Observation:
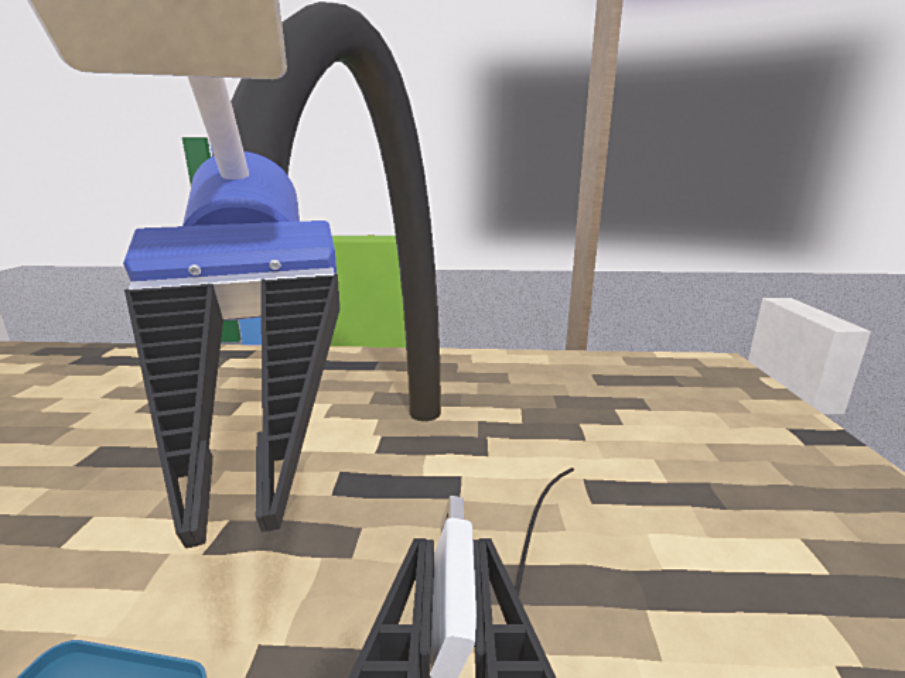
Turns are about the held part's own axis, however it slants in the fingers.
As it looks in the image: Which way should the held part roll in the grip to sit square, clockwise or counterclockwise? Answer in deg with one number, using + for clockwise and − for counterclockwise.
-16
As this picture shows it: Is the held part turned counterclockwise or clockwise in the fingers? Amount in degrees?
16° clockwise
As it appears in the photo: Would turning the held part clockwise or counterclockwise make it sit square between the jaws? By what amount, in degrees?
16° counterclockwise
